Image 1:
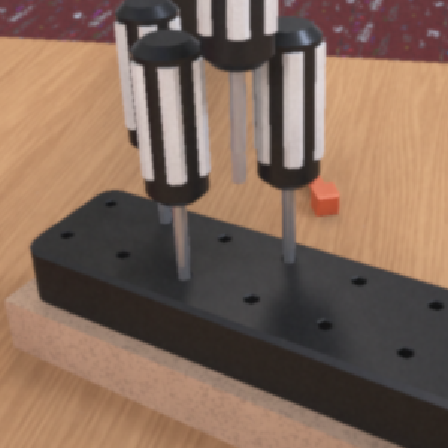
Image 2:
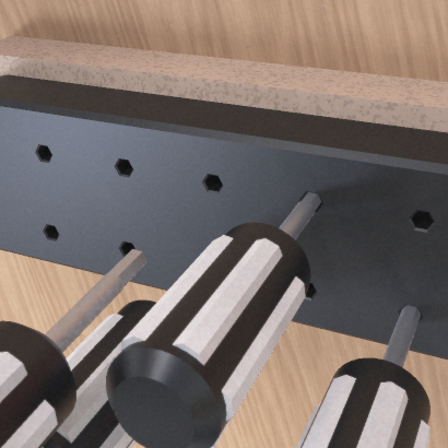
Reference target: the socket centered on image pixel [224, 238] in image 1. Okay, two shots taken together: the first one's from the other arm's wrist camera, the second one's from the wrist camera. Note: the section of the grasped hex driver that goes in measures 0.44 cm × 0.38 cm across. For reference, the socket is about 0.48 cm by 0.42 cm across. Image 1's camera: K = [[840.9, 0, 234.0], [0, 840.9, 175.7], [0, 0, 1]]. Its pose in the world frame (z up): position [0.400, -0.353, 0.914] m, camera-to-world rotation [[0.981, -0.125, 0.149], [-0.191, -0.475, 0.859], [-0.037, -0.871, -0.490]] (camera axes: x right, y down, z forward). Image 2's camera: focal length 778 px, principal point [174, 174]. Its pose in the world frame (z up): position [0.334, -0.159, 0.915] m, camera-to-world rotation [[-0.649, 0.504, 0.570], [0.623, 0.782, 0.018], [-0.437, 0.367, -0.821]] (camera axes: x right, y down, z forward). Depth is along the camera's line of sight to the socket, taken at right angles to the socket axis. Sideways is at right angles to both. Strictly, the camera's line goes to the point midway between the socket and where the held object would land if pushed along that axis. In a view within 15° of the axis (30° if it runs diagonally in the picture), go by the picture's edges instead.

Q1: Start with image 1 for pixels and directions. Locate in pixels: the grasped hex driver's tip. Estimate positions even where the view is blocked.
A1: [239, 181]

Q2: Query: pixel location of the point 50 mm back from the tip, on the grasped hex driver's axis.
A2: [236, 9]

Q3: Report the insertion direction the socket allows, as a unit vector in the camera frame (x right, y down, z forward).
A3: [0.04, 0.87, 0.49]

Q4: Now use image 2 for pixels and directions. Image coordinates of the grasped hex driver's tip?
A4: [138, 257]

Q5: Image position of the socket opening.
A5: [306, 290]

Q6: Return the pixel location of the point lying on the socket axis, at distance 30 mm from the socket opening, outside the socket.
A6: [264, 358]

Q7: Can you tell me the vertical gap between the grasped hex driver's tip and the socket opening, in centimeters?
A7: 4.22 cm

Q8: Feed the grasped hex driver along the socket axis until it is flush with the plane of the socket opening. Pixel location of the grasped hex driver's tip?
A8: [219, 179]

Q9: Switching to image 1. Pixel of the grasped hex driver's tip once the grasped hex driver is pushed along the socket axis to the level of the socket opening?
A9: [243, 299]

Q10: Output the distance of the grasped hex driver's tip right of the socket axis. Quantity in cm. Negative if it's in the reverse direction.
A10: 0.53

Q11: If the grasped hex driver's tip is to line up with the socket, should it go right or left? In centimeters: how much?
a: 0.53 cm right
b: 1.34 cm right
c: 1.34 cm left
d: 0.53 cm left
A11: d

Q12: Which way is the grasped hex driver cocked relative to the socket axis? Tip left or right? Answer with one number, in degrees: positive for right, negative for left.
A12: -1

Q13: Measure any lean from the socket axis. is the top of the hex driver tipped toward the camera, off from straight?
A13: no

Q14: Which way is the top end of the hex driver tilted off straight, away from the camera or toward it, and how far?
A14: Away from the camera, 2 degrees

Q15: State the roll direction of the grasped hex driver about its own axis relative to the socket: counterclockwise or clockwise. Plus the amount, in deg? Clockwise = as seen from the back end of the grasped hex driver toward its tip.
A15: clockwise, 3°

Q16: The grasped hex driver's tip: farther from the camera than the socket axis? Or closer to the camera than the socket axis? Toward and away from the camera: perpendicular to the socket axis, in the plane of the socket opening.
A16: closer

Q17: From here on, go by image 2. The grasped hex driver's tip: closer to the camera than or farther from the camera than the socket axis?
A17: closer

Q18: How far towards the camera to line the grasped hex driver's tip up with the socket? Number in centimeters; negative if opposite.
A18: -0.97

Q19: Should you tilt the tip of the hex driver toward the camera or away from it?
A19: away

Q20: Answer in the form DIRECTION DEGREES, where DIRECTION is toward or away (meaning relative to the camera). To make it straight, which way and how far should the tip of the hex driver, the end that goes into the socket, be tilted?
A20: away 2
